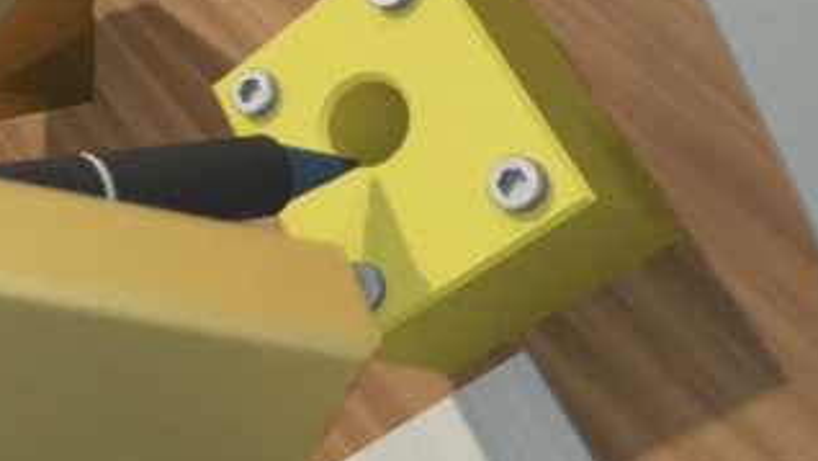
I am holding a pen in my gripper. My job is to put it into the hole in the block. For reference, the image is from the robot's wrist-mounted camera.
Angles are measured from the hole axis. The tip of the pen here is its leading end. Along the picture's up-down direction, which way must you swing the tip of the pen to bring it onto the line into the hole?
Downward
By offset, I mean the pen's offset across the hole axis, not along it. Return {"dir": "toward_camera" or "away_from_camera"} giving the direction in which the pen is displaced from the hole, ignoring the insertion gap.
{"dir": "toward_camera"}
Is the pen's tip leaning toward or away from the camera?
It's leaning toward the camera.
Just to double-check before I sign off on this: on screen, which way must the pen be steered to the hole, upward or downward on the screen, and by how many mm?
Upward, 4.7 mm
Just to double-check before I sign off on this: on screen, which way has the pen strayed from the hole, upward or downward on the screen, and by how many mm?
Downward, 4.7 mm
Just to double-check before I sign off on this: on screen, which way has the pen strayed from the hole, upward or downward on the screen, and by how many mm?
Downward, 4.7 mm
